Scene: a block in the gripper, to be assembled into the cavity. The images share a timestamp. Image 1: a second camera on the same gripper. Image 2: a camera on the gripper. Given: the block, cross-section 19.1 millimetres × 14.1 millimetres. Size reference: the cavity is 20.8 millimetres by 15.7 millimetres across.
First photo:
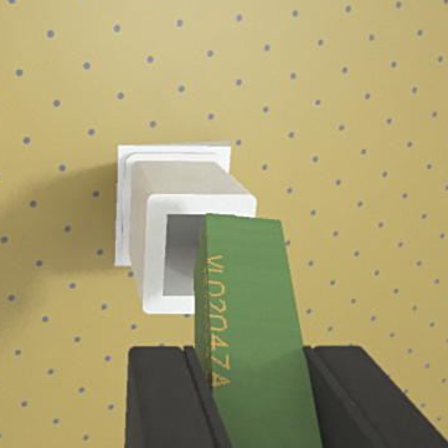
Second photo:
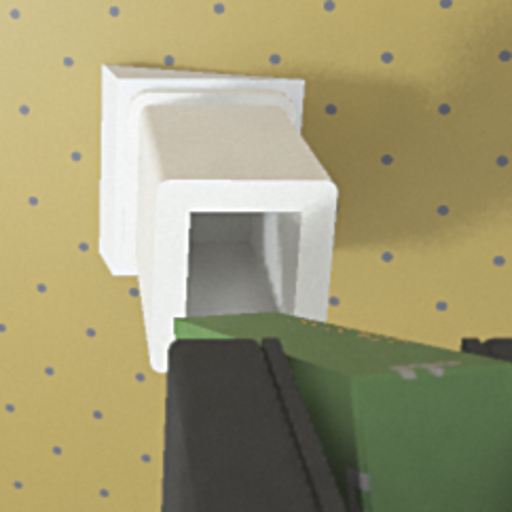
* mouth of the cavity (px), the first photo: (198, 255)
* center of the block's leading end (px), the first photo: (234, 245)
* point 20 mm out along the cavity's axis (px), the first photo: (222, 300)
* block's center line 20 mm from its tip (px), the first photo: (241, 335)
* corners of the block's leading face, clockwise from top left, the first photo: (208, 212), (277, 219), (257, 275), (196, 268)
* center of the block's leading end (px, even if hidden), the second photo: (229, 392)
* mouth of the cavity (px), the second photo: (241, 279)
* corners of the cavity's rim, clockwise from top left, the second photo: (189, 211), (302, 211), (291, 343), (183, 343)
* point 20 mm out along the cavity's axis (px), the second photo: (274, 370)
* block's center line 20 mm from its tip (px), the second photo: (293, 425)
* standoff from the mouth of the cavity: 13.0 mm
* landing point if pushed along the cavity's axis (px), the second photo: (212, 332)
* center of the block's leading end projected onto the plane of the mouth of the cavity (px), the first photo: (216, 221)
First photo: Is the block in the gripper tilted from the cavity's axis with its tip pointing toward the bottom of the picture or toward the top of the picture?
up
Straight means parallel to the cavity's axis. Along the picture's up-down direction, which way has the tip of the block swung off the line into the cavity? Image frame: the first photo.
Upward
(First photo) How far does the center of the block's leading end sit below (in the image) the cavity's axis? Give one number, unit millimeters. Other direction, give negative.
-8.4
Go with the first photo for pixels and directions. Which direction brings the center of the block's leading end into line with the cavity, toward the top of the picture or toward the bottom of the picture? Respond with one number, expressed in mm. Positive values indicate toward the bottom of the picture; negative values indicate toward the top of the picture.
+8.4
